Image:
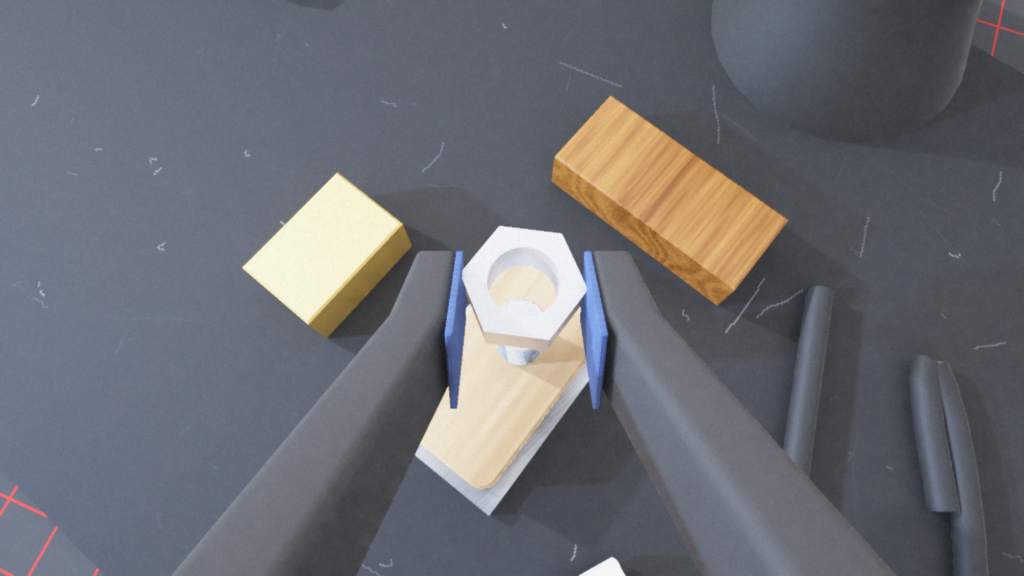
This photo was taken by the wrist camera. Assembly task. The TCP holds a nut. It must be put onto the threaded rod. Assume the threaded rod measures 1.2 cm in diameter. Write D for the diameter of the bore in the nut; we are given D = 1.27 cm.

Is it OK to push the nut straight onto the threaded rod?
Yes. It's lined up and straight, so guide it straight on.
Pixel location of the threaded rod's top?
(521, 324)
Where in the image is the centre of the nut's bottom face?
(522, 297)
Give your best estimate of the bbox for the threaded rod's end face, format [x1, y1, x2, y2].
[495, 298, 547, 350]
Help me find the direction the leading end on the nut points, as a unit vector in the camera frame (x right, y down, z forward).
[0.00, 0.29, 0.96]
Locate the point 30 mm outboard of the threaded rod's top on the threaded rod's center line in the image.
(523, 282)
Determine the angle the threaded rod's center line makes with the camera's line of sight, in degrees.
14°
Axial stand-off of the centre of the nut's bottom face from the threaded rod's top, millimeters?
Unclear when looking along the axis: about 13 to 28 mm. A side view would settle it.
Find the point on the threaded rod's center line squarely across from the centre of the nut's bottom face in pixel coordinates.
(522, 297)
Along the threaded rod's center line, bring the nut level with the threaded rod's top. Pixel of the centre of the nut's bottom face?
(521, 324)
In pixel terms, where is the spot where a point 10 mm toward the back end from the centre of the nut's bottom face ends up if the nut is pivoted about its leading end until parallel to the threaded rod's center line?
(523, 281)
